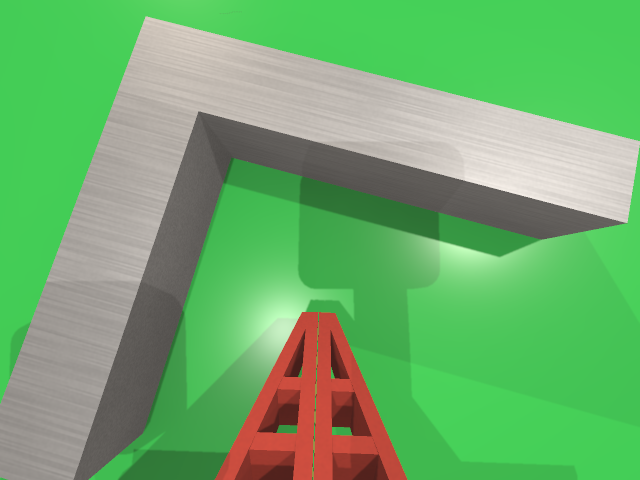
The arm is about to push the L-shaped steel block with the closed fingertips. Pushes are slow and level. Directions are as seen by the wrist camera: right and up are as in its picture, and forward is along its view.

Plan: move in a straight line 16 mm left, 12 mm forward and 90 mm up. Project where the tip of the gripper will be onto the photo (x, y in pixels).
(265, 15)

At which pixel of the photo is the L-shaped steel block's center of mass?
(272, 196)

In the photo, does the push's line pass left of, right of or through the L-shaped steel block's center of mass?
Right of it

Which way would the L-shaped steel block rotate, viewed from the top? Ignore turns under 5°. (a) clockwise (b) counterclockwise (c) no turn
b

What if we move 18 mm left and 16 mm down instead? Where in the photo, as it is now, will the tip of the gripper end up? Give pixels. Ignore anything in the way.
(250, 387)

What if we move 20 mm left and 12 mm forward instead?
(252, 316)
